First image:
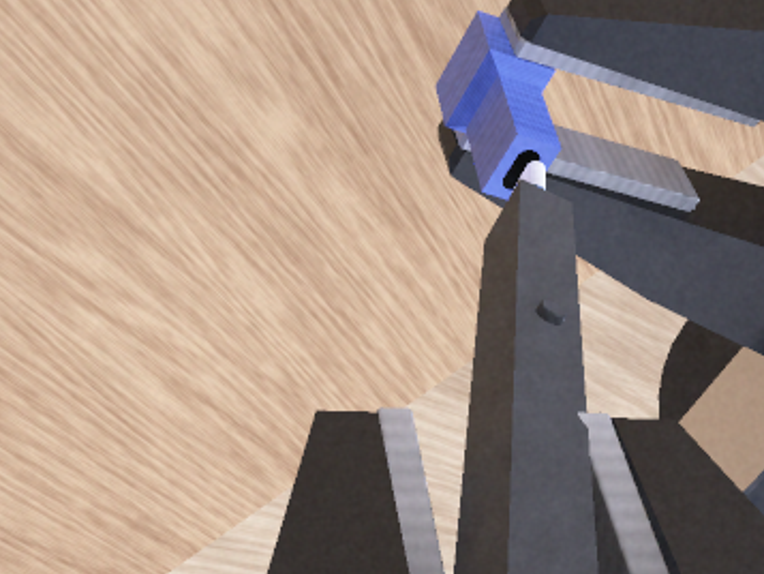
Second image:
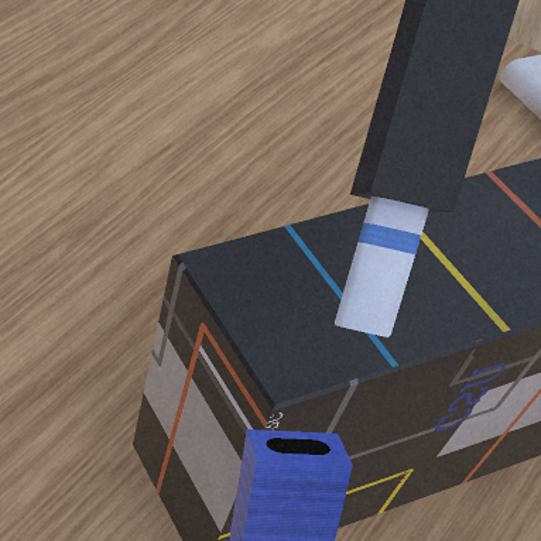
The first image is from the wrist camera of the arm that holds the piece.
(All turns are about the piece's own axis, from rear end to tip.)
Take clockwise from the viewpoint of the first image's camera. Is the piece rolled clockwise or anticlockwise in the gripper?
clockwise
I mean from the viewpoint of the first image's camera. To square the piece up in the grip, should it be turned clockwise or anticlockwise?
anticlockwise
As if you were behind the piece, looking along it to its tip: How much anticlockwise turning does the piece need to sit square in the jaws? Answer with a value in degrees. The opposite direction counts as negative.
21
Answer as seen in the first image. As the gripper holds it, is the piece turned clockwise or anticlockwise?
clockwise
